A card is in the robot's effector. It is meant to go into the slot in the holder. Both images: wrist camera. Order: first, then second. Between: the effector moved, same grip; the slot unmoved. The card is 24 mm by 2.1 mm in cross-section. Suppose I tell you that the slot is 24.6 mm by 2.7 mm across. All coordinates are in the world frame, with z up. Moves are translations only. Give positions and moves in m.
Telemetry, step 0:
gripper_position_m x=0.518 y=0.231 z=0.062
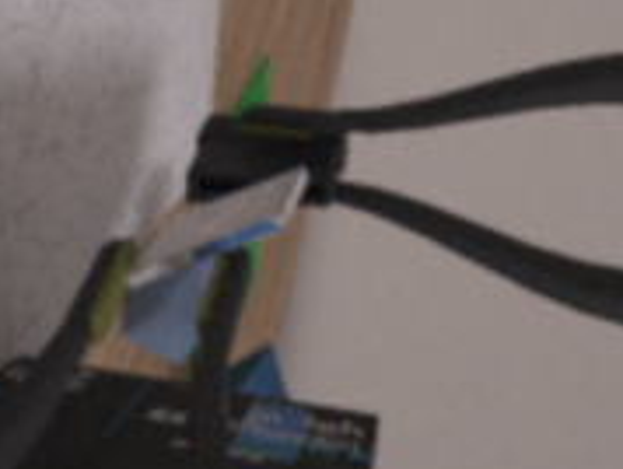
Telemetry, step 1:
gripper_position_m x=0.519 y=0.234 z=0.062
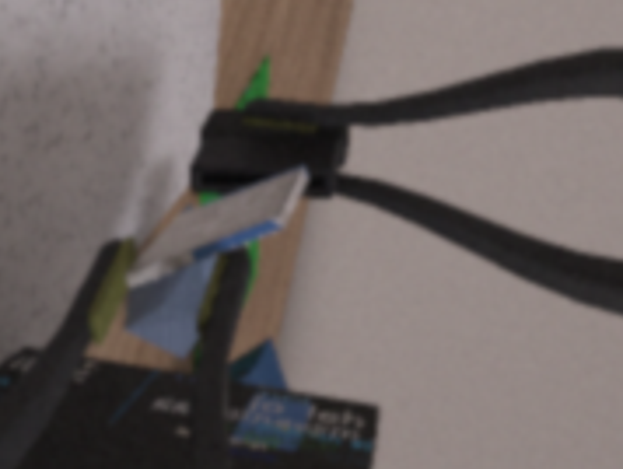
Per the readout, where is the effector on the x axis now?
0.519 m
